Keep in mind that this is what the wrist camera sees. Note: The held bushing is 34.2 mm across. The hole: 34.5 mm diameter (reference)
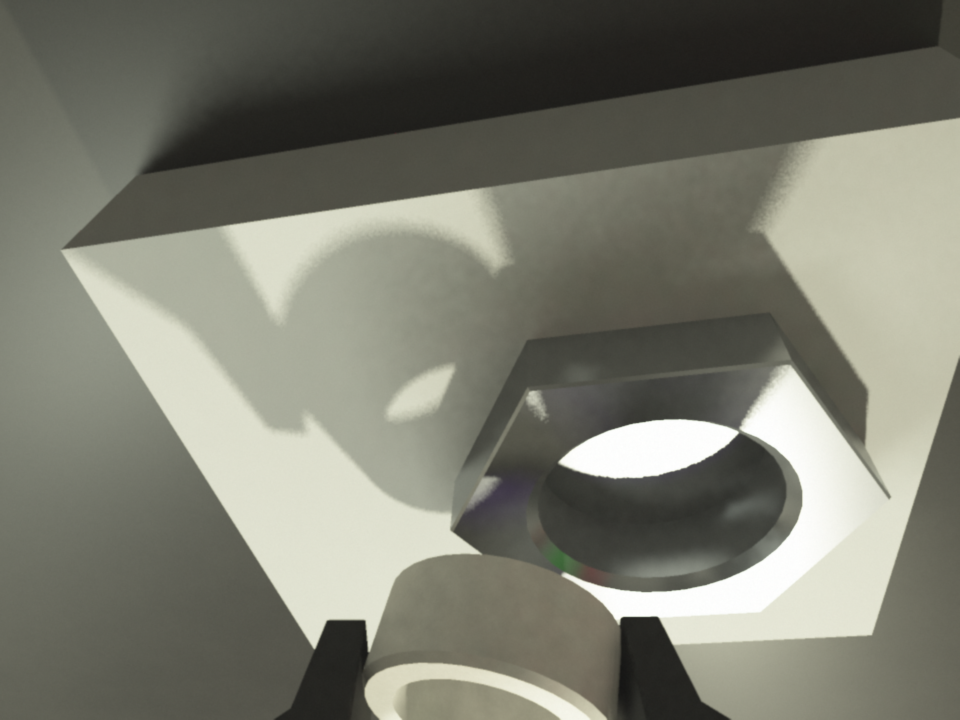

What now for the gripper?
Swing the held bushing's back end 10° right, pivoting on its leading end. Shift the held bushing 23.5 mm right and 12.5 mm closer to the camera. Then guide it straight in.
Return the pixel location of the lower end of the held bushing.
(503, 622)
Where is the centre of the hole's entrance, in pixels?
(661, 516)
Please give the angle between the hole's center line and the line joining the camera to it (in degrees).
53
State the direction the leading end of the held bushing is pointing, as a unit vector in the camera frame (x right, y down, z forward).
[0.21, -0.64, 0.73]
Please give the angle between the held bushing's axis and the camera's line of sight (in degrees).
63
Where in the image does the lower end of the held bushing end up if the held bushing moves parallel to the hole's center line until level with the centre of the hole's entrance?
(504, 574)
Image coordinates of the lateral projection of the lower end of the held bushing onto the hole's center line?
(670, 566)
